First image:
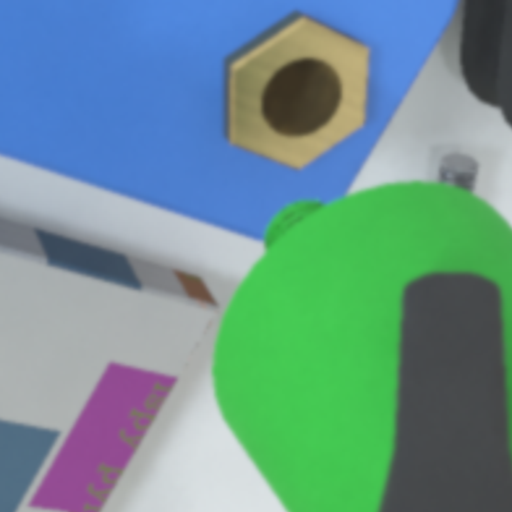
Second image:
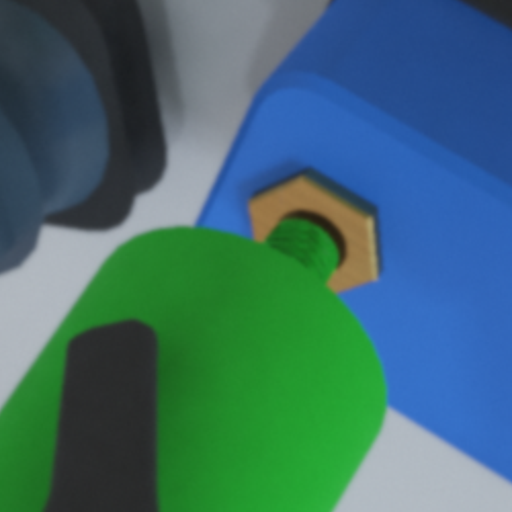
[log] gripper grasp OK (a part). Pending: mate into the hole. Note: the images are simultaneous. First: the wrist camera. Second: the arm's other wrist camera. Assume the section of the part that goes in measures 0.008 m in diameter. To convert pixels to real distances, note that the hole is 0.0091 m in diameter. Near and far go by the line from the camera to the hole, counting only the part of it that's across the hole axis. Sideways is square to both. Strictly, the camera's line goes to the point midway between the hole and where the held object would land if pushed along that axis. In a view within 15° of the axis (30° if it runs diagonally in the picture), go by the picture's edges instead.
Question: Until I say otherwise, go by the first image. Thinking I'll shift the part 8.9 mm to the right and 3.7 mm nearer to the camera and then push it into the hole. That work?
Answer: Yes. It's already straight, so go ahead.
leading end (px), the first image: [300, 233]
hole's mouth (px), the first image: [302, 98]
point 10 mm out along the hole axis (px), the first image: [340, 140]
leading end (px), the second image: [303, 249]
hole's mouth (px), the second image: [310, 242]
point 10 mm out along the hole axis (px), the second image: [277, 292]
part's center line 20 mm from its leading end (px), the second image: [222, 373]
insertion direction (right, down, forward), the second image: [0.45, -0.56, 0.70]
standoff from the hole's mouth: 12.4 mm
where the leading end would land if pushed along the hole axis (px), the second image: [345, 186]
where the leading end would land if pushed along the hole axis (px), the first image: [255, 174]

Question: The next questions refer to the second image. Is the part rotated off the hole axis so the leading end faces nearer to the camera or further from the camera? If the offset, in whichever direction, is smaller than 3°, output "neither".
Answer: neither
